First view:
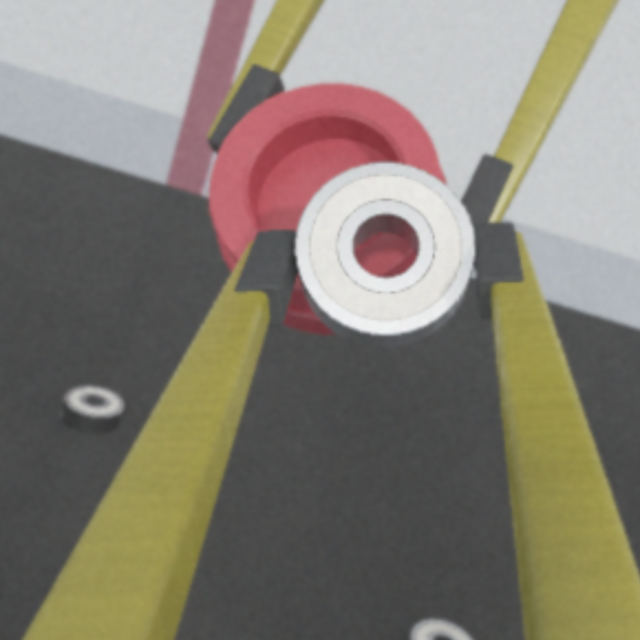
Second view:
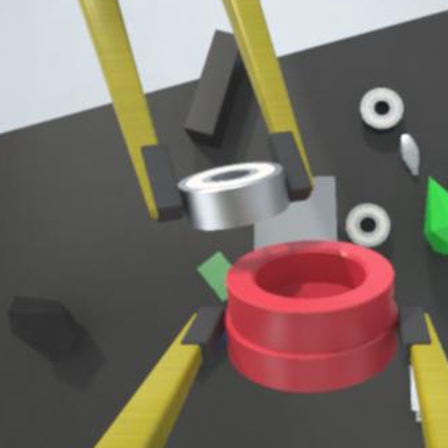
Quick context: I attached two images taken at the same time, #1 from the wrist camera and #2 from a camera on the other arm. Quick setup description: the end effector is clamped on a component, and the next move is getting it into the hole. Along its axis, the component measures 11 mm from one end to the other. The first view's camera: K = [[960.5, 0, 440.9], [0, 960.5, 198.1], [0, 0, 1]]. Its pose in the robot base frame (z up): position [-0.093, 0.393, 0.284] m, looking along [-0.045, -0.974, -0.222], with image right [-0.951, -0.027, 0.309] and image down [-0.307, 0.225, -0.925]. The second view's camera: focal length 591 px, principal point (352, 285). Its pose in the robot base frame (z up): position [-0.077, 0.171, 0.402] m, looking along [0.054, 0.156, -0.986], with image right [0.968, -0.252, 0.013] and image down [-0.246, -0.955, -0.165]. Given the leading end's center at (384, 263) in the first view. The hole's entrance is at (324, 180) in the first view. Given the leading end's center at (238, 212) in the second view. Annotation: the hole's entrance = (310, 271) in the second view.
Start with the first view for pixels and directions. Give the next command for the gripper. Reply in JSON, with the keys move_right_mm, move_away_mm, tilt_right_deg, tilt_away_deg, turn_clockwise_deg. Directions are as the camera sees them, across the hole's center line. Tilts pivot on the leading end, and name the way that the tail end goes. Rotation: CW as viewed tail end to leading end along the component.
{"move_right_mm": -6.9, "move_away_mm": 25.7, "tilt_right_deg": -4, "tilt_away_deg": 7, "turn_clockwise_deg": 0}
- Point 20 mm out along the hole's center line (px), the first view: (310, 132)
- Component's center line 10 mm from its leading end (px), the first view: (385, 247)
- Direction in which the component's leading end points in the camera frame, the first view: [-0.08, 0.34, 0.94]
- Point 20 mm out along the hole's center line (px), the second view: (308, 203)
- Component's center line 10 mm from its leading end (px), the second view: (231, 179)
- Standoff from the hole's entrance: 12.2 mm
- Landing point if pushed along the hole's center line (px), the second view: (242, 250)
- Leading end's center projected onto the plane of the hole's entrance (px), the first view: (389, 287)
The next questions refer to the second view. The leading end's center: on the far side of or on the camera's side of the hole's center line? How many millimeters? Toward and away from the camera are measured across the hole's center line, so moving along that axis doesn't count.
Far side, 18.1 mm
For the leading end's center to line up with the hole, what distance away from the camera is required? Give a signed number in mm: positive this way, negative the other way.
-18.1
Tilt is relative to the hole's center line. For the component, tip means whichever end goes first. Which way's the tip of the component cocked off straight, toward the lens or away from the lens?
Toward
